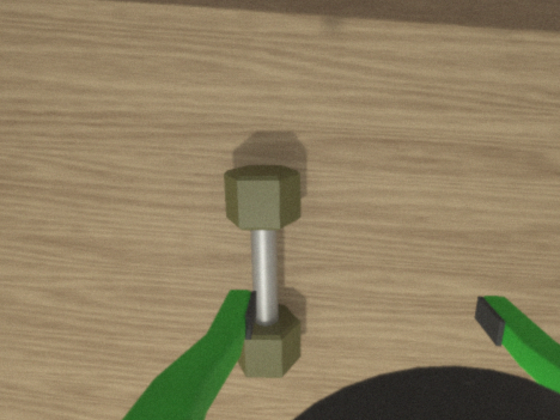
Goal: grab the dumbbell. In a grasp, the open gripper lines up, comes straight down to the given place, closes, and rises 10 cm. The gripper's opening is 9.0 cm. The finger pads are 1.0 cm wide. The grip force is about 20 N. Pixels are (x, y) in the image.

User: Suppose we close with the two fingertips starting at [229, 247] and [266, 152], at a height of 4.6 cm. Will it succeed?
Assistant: No
